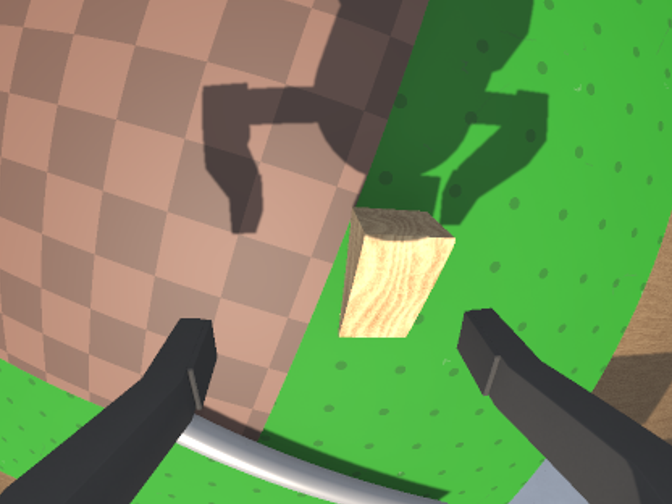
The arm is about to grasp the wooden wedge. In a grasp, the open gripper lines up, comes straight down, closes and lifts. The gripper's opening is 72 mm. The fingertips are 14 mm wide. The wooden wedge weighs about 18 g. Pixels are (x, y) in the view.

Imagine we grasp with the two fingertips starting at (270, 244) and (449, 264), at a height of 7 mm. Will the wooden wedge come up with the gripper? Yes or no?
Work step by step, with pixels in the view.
Way in: clear.
The fingers overlap it by 20 mm from their tips.
Width at the pads: 30 mm
Once gripped, the pads press on it head-on.
Weight: about 18 g
Center of mass: (389, 269), 3 mm horizontally from the middle of where it's gripped
The pads can hold that.
Answer: Yes
